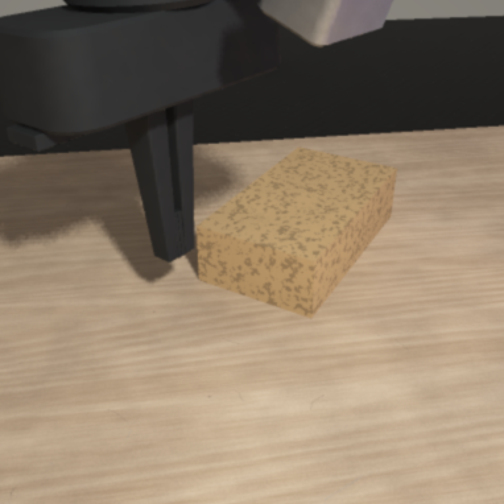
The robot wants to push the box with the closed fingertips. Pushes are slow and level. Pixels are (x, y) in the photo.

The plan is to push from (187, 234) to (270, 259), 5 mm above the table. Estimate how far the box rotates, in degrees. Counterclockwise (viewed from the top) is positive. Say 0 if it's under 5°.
22
